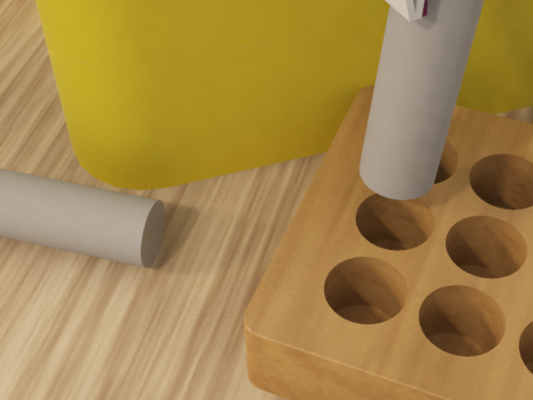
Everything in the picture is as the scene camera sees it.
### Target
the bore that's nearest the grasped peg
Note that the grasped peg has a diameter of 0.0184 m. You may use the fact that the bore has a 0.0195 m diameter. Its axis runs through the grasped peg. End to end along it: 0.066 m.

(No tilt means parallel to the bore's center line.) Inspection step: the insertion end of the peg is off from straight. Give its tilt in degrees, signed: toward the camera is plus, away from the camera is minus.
3°
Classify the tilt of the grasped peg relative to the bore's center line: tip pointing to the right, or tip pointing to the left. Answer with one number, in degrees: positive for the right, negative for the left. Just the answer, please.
-4
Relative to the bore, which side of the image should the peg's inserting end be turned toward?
Right
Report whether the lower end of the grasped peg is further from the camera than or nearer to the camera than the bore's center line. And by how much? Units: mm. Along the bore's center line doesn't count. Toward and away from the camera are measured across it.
5.1 mm further
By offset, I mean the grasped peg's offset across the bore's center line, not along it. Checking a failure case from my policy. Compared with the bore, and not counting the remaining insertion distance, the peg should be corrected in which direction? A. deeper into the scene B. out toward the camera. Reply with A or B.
B
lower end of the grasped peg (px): (397, 172)
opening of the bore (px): (394, 219)
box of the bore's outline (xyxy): [355, 190, 434, 250]
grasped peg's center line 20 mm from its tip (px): (411, 109)
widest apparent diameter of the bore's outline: 79 px
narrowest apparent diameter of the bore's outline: 59 px
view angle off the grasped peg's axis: 47 degrees
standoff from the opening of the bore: 11.5 mm
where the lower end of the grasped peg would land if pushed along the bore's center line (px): (393, 203)
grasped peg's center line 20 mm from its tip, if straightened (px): (404, 111)
